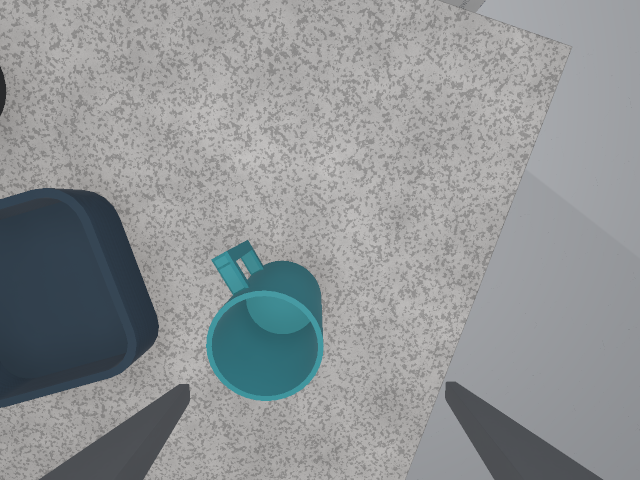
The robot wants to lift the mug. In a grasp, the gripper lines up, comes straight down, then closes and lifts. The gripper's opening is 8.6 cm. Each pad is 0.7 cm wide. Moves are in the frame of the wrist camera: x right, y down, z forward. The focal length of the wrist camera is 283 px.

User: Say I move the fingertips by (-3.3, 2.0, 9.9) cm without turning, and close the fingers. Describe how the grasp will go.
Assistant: It's held firmly, and lifts cleanly.

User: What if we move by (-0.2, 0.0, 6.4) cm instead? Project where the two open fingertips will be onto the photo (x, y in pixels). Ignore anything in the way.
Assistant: (239, 330) and (392, 329)

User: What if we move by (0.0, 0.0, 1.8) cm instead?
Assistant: (209, 366) and (424, 365)

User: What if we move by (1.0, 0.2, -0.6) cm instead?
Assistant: (214, 408) and (486, 405)

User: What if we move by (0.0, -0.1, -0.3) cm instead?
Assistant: (185, 393) and (449, 390)
